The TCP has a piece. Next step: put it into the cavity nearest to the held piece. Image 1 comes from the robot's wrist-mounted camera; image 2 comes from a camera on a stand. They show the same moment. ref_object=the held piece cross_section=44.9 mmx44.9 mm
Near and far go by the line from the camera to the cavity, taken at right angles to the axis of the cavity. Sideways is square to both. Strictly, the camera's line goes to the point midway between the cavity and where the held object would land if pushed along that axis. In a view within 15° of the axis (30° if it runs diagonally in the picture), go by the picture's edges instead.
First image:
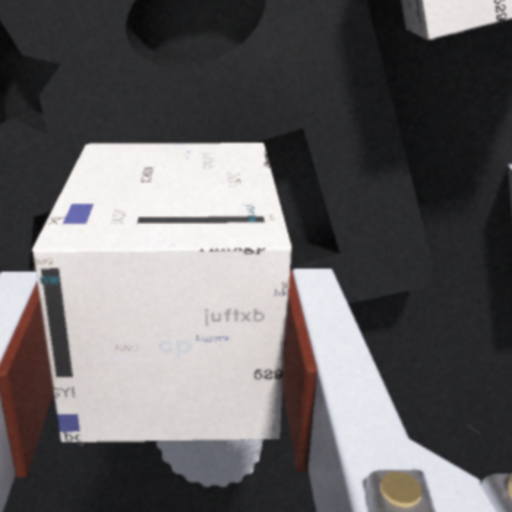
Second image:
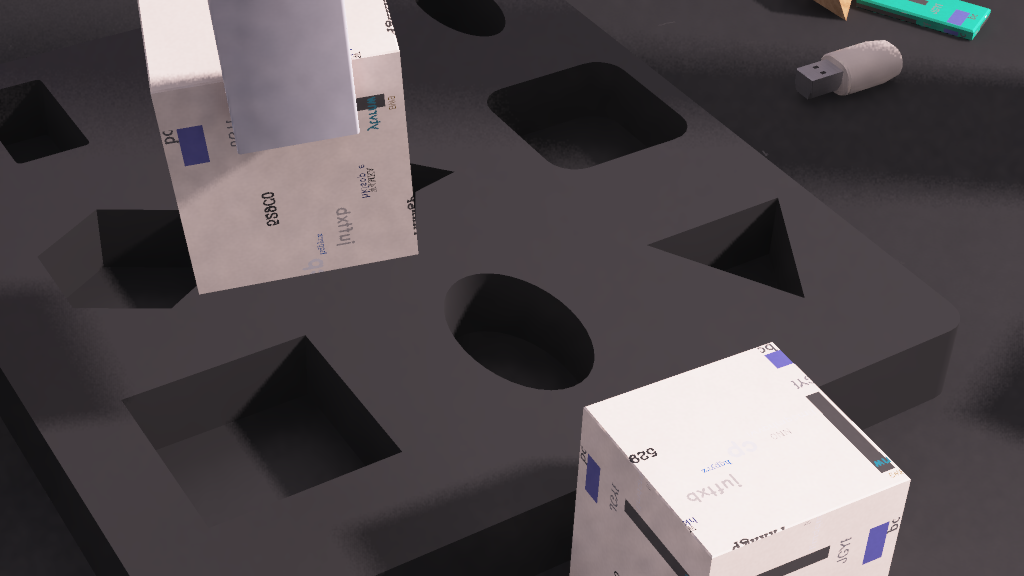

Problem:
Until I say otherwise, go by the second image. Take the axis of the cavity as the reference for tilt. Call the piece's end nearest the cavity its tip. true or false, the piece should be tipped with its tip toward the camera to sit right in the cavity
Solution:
true
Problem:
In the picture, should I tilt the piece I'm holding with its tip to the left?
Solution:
Yes
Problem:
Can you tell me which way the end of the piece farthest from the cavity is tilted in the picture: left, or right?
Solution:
Left
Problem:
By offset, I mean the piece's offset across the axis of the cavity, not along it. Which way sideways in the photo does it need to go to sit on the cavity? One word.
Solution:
left
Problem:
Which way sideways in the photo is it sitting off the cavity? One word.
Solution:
right
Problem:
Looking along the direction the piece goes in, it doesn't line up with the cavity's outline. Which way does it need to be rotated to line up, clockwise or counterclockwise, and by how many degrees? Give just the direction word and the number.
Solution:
counterclockwise 19
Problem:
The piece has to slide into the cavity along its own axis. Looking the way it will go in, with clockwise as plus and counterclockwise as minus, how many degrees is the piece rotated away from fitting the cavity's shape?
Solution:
+19°
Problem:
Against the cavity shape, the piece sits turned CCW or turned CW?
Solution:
CW
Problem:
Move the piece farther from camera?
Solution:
No
